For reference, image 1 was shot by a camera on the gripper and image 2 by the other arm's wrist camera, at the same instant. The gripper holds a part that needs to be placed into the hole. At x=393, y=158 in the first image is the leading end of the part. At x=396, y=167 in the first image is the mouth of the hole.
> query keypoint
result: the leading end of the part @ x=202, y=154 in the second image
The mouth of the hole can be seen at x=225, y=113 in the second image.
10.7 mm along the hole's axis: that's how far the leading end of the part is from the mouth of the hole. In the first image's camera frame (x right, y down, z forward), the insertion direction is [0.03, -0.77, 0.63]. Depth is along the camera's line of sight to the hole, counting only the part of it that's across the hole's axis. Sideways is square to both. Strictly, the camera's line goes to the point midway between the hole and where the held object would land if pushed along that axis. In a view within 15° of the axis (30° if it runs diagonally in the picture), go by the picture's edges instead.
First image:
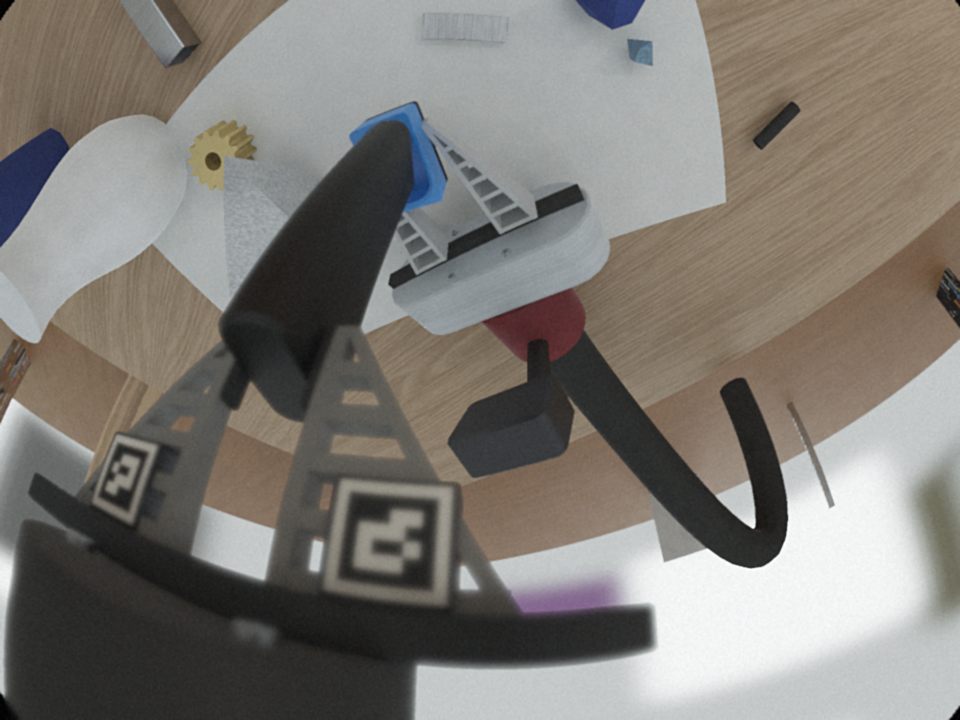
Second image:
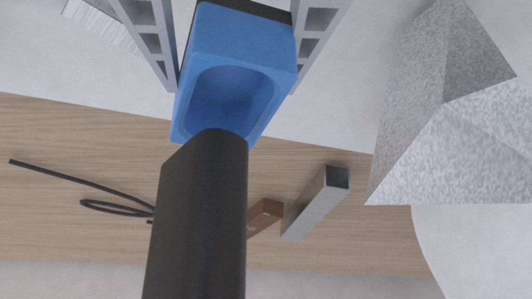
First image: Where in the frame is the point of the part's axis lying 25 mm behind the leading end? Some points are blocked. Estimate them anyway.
x=377, y=183
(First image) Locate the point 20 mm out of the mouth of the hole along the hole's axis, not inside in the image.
x=384, y=185
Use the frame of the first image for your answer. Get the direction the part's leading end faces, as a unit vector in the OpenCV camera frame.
[0.02, -0.77, 0.63]
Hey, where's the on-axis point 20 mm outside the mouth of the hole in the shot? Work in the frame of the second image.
x=222, y=175
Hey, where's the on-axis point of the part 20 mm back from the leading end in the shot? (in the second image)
x=197, y=220
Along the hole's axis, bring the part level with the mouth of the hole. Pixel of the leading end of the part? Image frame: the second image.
x=205, y=123
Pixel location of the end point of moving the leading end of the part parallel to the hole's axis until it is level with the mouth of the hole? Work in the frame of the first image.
x=399, y=149
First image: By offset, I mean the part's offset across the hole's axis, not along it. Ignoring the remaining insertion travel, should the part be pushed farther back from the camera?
Yes.
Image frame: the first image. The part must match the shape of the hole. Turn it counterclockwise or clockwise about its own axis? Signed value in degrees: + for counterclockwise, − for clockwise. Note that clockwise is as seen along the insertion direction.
16.7
